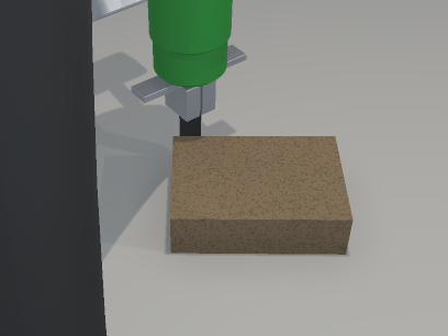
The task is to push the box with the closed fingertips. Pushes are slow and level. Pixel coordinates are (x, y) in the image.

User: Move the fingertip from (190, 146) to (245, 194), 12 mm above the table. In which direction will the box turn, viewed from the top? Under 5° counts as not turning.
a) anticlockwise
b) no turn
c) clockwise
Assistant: a
